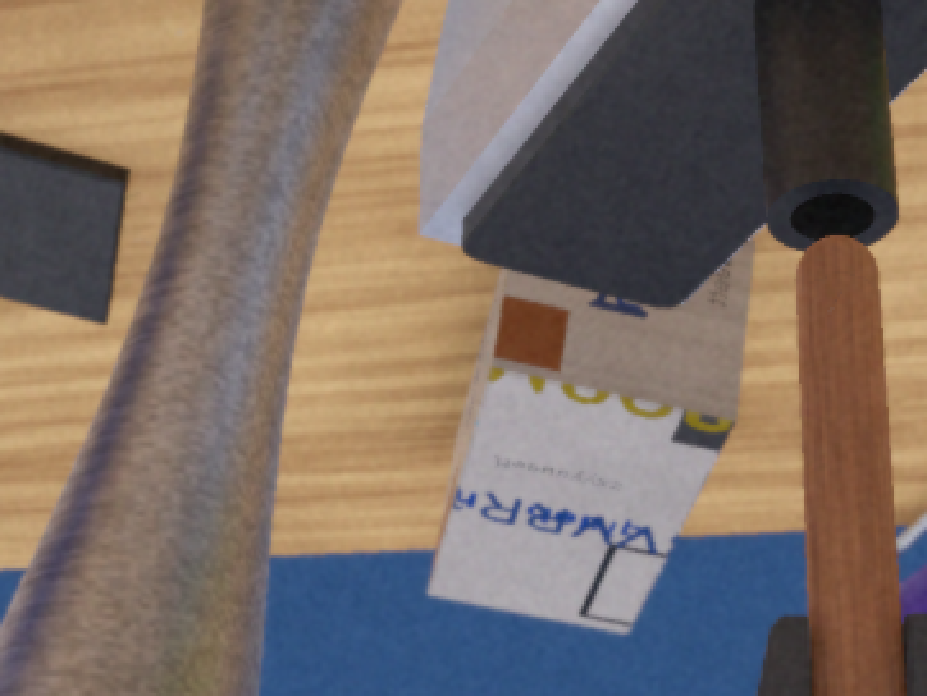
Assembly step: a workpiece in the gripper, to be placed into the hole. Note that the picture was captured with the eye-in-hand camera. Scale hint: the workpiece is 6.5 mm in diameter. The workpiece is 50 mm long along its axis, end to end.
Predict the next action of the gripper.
Tilt the workpiece's back end 9° farther from the camera, pivoting on its leading end. Shift the workpiece 1.3 mm farther from the camera. Then slide it straight in.

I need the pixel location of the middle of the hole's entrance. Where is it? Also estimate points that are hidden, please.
[832, 217]

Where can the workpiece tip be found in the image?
[836, 246]

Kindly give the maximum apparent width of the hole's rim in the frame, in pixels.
85

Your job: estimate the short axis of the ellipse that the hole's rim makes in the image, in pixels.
47

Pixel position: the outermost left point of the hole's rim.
[790, 221]

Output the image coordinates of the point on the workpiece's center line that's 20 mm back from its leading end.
[846, 455]

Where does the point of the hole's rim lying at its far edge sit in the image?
[834, 240]

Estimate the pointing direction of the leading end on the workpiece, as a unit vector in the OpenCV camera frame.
[-0.03, -0.86, 0.52]

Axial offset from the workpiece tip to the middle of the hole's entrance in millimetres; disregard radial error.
3.5 mm

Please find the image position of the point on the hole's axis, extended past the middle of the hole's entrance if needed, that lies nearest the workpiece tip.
[835, 255]

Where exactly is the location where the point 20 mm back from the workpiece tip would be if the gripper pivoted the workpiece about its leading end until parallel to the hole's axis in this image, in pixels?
[852, 477]

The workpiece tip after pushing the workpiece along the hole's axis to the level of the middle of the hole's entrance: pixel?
[833, 208]

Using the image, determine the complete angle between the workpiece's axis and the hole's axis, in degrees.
9
